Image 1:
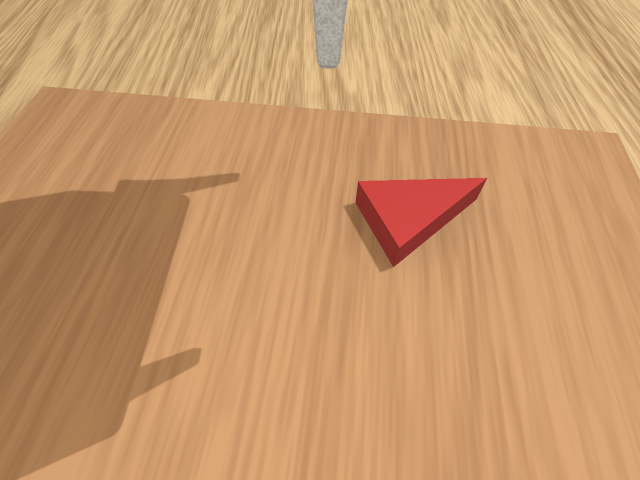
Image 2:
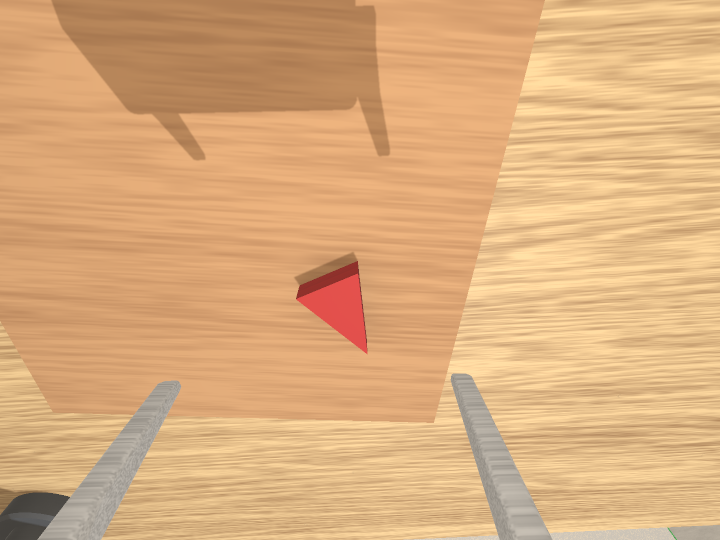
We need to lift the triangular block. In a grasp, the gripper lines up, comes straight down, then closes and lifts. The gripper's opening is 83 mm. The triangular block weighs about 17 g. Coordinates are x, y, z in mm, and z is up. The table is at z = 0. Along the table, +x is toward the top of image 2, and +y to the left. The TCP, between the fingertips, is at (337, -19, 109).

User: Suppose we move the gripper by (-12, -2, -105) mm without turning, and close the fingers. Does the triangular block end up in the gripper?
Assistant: No
